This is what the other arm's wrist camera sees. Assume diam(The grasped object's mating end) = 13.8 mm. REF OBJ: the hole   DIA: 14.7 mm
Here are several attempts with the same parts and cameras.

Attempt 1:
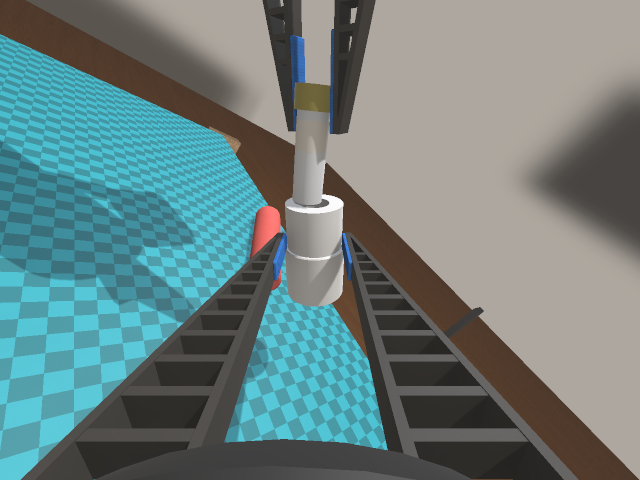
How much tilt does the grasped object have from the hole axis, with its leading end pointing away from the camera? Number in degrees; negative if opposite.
0

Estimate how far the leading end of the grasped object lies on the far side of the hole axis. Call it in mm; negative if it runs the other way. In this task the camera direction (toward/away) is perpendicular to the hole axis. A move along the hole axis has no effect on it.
-0.9

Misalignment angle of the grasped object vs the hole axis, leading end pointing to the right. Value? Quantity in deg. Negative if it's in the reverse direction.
-5

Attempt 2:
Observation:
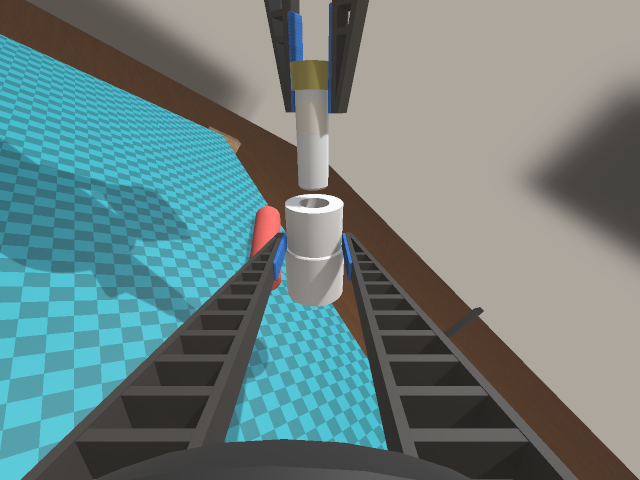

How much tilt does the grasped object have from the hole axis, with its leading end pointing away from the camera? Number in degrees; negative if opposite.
0

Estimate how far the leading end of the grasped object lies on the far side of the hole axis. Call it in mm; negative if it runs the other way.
-0.2

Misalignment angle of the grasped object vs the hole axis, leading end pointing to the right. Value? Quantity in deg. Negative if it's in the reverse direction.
0

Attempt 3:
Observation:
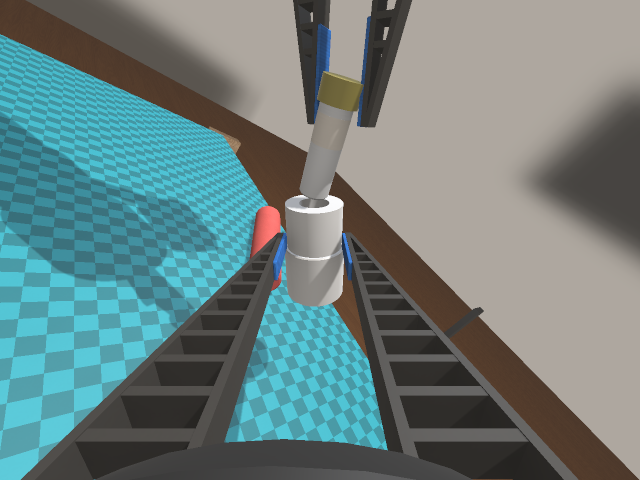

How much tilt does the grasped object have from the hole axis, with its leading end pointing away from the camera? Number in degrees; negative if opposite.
9

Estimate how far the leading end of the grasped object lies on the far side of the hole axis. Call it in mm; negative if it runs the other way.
-0.1

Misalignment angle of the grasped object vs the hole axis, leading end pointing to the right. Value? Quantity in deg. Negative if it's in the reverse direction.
-14

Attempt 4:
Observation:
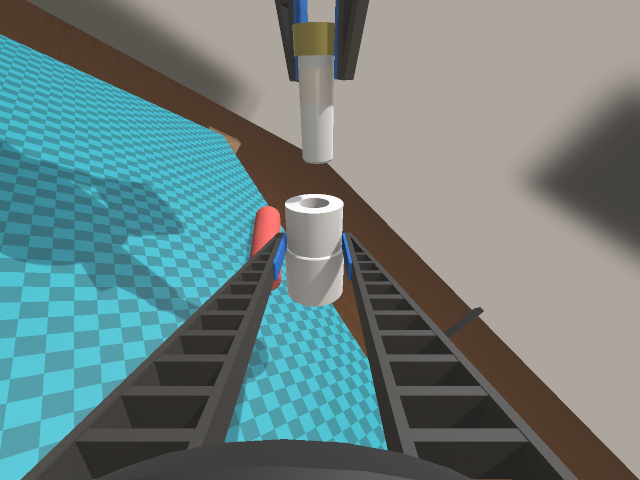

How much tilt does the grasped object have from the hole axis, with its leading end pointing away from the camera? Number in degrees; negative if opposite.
5

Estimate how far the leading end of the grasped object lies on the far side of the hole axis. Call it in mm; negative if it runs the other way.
3.0

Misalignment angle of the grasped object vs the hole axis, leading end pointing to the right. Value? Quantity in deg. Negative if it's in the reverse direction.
1

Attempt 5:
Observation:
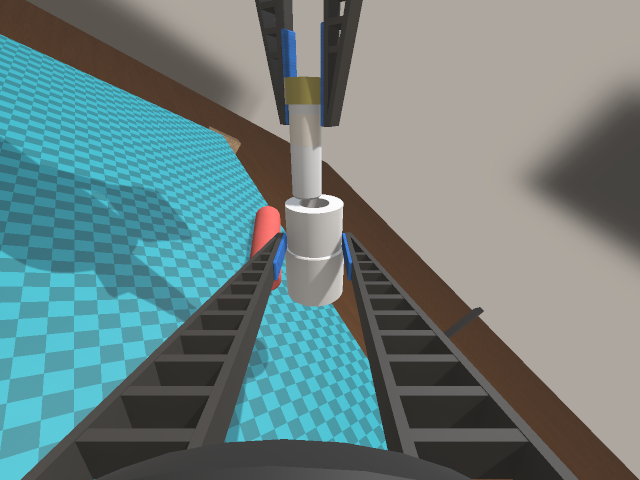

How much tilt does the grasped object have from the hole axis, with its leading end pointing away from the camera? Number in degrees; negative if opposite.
0

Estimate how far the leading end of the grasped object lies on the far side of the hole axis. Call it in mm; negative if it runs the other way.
1.6

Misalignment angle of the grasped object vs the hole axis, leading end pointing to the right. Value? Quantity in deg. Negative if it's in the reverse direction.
0

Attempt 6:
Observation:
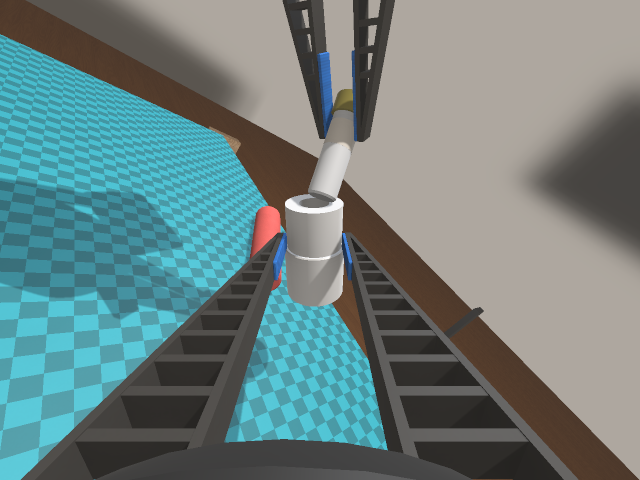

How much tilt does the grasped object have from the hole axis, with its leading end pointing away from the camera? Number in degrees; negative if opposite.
-30

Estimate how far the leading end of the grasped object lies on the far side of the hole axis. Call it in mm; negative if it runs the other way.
-3.0

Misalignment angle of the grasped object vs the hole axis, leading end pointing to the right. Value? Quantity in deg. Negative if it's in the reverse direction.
-19

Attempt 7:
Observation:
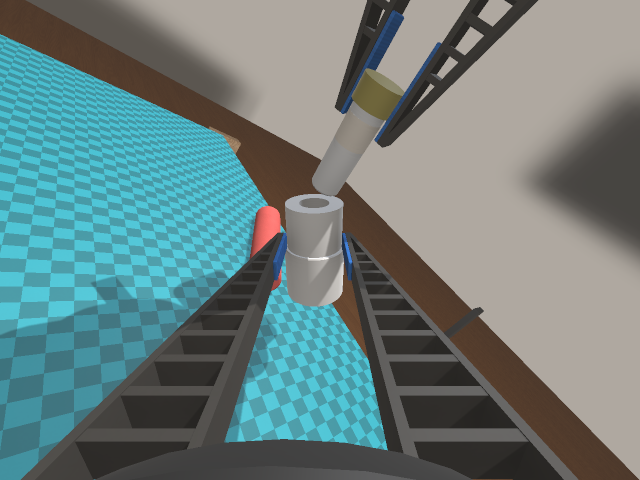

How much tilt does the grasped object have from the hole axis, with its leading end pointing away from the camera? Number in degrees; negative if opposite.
20

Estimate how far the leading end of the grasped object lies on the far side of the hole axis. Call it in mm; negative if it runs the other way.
-0.8

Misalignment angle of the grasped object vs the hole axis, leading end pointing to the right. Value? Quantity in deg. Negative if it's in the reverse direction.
-25
